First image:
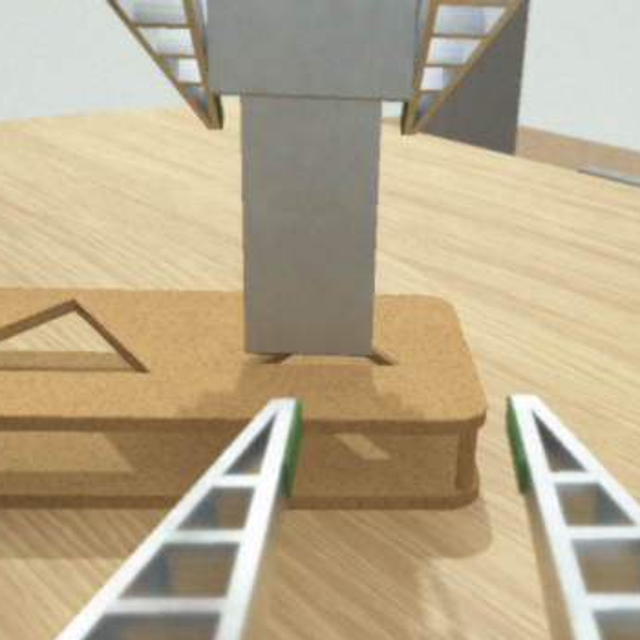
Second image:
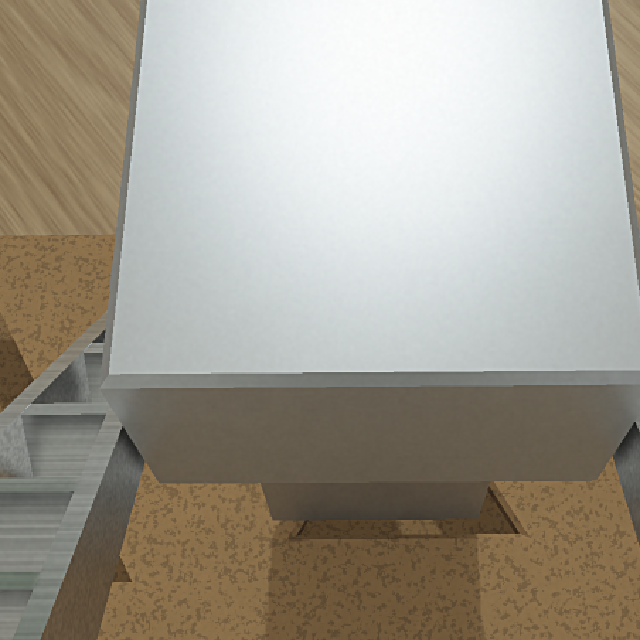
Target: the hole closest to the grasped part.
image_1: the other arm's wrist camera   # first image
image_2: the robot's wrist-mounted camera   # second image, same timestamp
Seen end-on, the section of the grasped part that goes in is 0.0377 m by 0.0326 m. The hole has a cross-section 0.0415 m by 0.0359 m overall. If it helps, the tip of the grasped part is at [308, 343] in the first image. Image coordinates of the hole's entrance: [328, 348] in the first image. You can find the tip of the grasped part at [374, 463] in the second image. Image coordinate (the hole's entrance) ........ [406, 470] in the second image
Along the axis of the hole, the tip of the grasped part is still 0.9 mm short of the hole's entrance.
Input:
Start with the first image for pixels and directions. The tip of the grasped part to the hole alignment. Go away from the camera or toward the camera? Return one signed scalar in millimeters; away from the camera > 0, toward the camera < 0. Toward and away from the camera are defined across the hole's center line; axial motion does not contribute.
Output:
-1
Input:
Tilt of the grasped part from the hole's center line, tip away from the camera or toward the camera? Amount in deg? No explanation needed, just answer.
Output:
2° toward
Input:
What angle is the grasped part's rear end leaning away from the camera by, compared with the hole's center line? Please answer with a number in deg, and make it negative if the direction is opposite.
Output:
2
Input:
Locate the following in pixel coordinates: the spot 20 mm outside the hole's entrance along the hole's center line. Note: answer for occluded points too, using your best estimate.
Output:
[329, 285]
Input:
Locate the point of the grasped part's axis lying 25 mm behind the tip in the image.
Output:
[309, 264]
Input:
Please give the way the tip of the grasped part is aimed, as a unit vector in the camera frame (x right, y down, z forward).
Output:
[-0.04, 0.90, 0.43]
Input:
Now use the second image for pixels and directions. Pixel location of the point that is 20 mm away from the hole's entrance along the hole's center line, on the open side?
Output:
[409, 440]
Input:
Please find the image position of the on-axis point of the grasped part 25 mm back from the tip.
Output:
[374, 419]
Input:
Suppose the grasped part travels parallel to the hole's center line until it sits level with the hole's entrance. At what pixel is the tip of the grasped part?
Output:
[374, 465]
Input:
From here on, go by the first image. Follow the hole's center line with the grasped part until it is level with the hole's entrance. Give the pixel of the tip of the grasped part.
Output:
[308, 346]
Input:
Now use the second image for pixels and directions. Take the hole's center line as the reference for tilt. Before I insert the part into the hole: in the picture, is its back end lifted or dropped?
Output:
Lifted
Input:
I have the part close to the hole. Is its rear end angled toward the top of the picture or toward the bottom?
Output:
Top
